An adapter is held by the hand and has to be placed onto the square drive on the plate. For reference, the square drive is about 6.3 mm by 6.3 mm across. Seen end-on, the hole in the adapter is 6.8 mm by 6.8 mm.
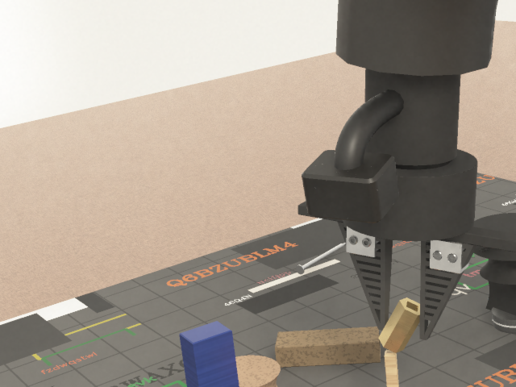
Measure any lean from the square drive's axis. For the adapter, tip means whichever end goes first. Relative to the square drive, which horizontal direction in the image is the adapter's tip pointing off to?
Left
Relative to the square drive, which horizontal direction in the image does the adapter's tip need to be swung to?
Right
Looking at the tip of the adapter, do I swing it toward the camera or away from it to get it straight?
Toward
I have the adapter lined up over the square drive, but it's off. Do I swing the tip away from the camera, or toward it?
Toward the camera.
